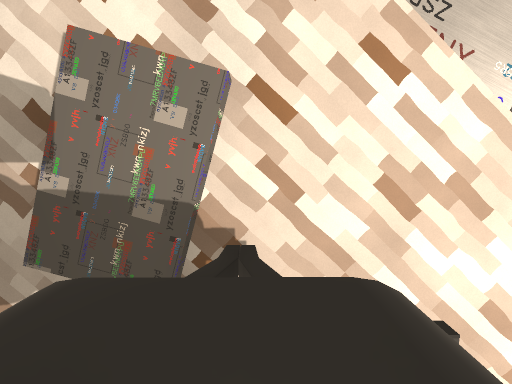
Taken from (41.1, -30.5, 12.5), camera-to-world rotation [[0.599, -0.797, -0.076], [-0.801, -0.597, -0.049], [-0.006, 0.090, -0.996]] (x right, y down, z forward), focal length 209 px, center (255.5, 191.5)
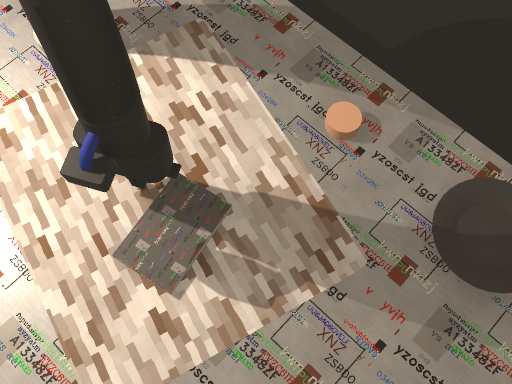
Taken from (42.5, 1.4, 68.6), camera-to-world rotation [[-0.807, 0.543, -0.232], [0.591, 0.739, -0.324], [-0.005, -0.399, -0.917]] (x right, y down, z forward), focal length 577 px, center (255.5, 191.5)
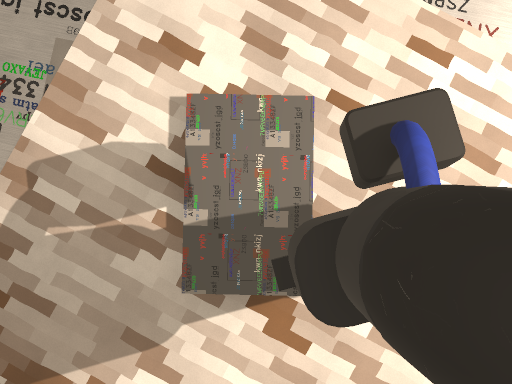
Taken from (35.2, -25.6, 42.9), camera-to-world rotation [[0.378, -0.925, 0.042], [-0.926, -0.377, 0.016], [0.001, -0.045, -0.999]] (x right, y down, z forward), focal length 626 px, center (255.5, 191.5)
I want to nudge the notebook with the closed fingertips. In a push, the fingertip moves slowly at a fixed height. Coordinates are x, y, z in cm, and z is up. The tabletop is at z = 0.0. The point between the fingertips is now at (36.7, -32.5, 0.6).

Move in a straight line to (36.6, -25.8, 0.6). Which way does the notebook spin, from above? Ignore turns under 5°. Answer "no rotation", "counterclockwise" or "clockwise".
no rotation

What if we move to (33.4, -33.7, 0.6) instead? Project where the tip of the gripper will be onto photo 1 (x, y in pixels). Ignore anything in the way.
(224, 307)

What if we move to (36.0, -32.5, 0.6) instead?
(233, 264)

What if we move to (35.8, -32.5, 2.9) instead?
(225, 287)

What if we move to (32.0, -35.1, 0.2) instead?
(229, 332)

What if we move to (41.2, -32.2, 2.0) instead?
(285, 192)

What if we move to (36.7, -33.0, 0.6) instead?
(247, 258)
